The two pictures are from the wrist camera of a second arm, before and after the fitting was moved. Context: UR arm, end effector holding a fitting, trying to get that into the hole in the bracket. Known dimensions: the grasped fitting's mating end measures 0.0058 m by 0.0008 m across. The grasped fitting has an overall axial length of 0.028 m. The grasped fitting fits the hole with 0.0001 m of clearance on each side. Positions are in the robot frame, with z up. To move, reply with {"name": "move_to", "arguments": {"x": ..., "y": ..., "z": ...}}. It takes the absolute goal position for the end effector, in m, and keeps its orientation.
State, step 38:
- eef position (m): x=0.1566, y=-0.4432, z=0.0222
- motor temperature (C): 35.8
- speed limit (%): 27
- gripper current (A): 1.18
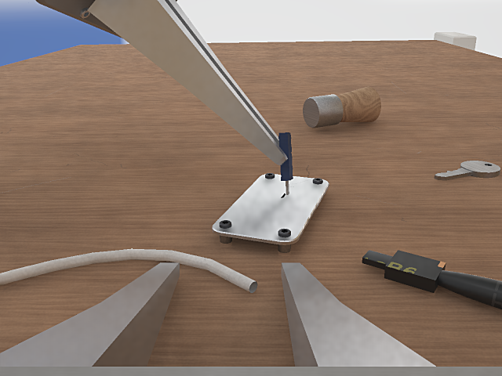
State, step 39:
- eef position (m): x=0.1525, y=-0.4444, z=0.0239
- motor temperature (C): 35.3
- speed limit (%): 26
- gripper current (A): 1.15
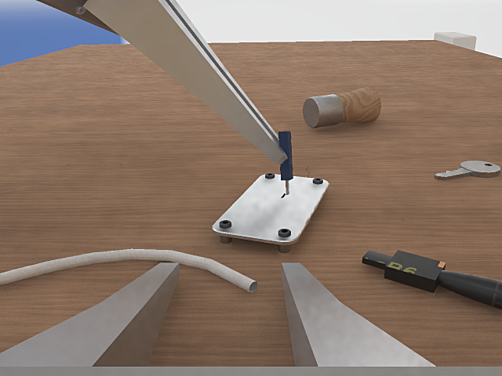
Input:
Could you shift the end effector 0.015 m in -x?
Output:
{"name": "move_to", "arguments": {"x": 0.1375, "y": -0.4444, "z": 0.0239}}

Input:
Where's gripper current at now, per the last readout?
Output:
1.15 A
